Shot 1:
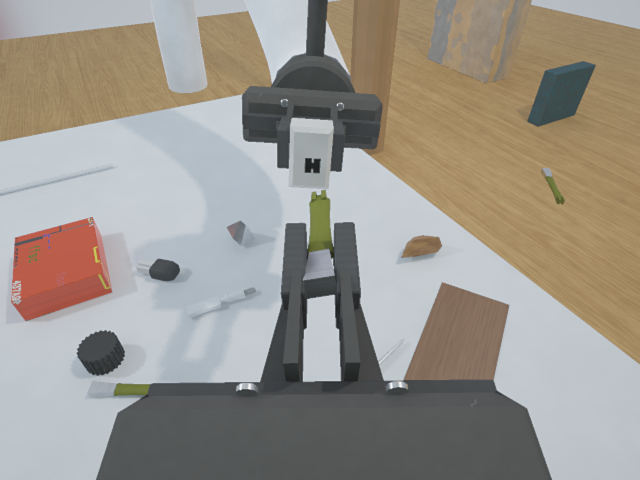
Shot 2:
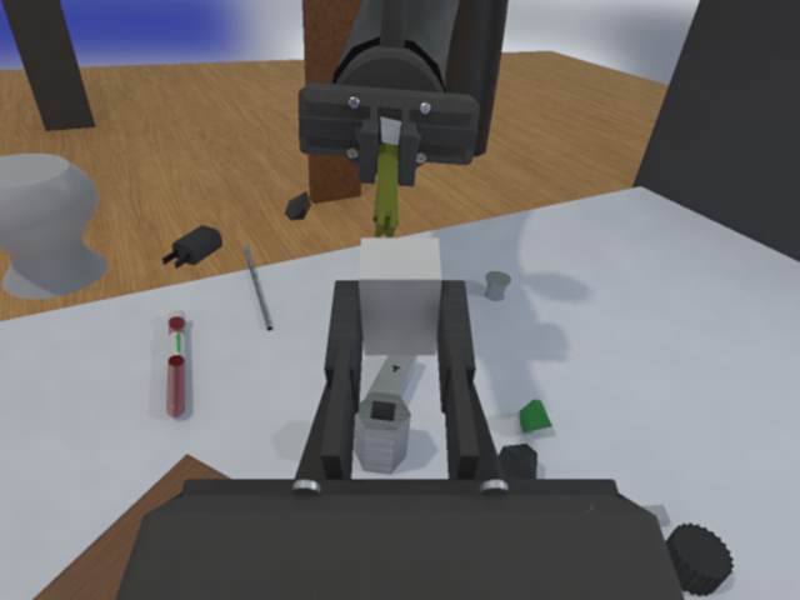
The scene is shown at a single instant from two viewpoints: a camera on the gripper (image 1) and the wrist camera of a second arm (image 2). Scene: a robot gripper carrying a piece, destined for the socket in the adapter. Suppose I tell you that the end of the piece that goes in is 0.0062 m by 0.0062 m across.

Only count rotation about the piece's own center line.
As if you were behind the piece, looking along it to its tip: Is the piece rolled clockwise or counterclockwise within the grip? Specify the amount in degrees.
counterclockwise, 10 degrees
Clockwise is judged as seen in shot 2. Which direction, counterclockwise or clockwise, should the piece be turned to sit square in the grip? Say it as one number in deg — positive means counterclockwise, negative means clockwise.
10
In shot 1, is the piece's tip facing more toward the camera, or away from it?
away
